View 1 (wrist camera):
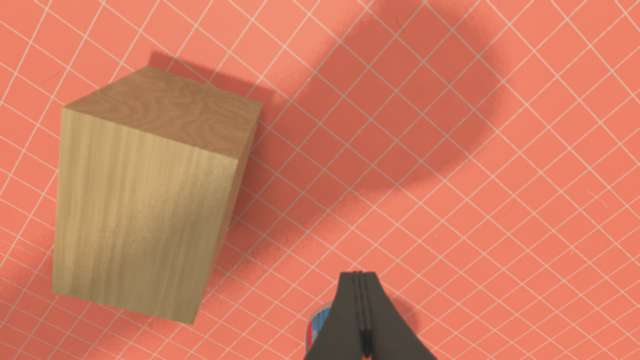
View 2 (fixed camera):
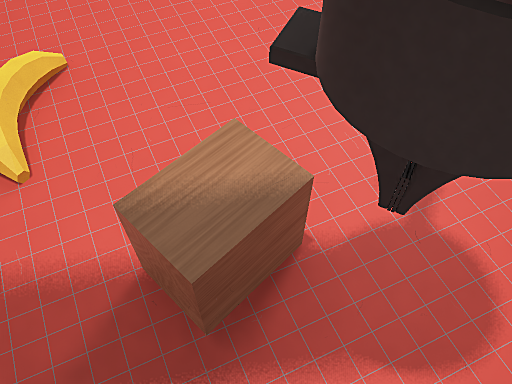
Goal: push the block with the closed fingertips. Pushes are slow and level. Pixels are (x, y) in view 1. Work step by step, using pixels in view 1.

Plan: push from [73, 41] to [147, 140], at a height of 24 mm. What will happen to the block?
Center of mass: [168, 187]
The line of the push goes through the center of mass.
The fingertip meets that side 44° from head-on, so it slides along it, and the force ends up left of the center of mass.
That turns it clockwise.
Answer: It slides, and turns clockwise by about 10° (seen from above).
